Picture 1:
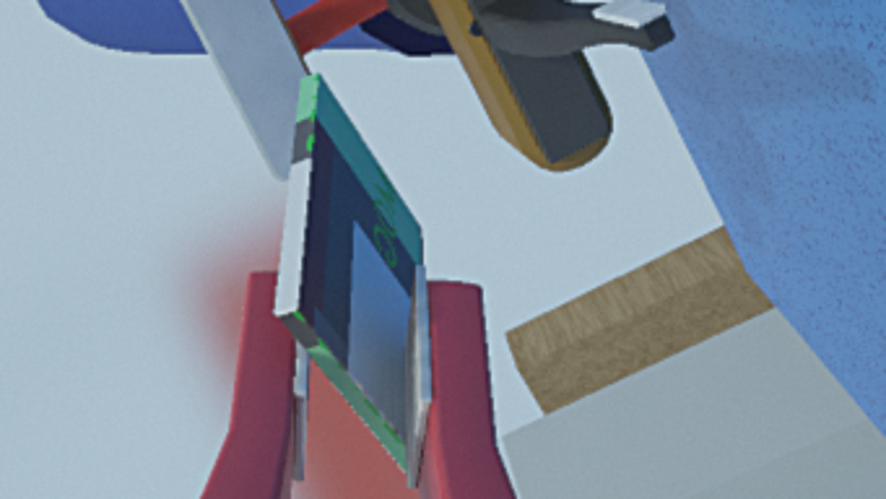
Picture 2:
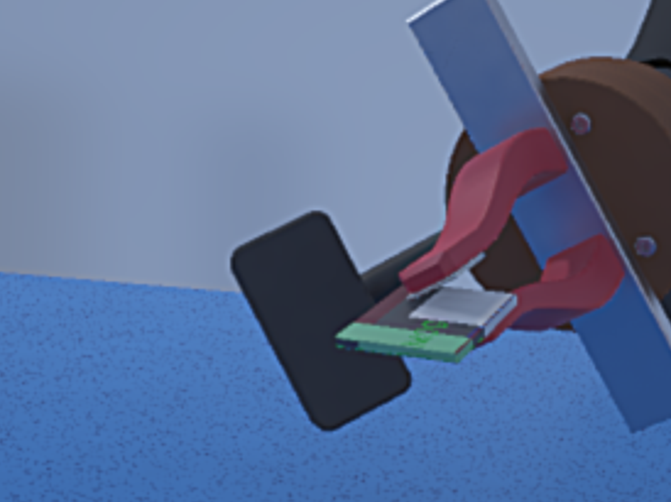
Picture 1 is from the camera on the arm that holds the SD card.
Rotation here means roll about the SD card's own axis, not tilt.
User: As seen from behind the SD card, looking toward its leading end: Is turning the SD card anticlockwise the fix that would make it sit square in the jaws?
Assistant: No

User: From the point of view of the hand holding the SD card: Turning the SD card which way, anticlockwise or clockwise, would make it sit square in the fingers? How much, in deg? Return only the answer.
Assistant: 30.6 deg clockwise

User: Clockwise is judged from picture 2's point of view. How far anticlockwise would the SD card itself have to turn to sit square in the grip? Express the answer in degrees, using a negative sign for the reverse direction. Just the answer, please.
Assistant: +30.6

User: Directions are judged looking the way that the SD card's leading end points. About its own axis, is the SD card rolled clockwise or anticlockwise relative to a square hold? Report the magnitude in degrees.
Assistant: 30.6 deg anticlockwise
